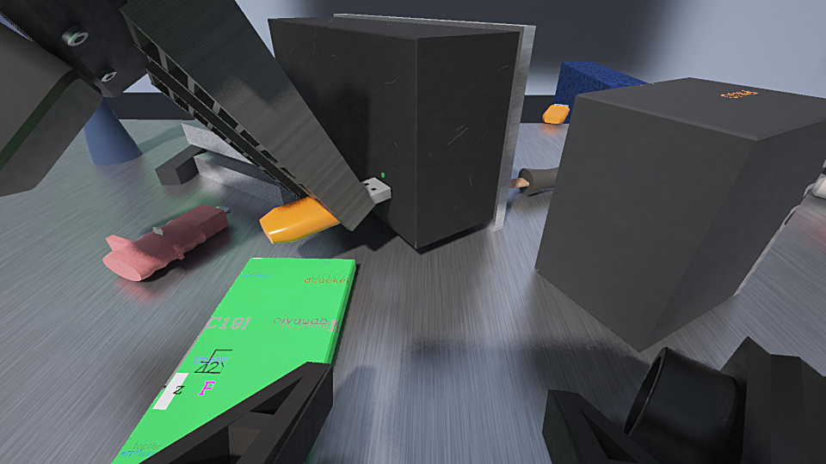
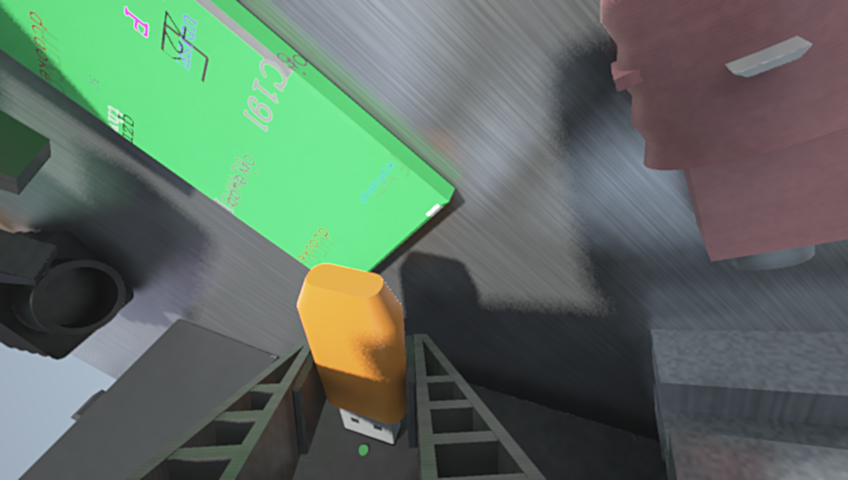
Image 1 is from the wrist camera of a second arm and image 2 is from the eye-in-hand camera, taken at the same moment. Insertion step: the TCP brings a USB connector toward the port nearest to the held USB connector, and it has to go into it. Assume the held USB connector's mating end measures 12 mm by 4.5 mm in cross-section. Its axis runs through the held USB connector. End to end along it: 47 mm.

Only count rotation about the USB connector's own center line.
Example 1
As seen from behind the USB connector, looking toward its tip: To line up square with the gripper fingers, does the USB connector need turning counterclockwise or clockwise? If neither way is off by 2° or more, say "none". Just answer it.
Counterclockwise
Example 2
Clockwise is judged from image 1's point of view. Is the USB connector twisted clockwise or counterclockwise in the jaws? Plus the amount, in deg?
Clockwise, 21°
